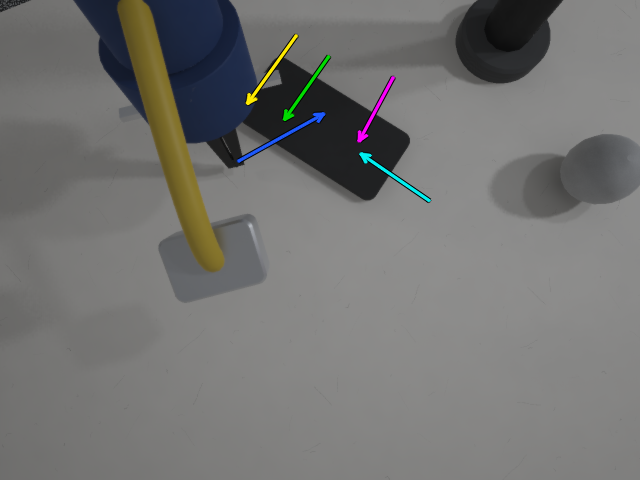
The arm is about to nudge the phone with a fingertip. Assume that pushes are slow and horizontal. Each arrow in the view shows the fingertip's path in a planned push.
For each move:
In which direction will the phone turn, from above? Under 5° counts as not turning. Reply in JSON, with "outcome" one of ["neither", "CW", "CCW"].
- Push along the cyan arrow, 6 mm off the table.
{"outcome": "neither"}
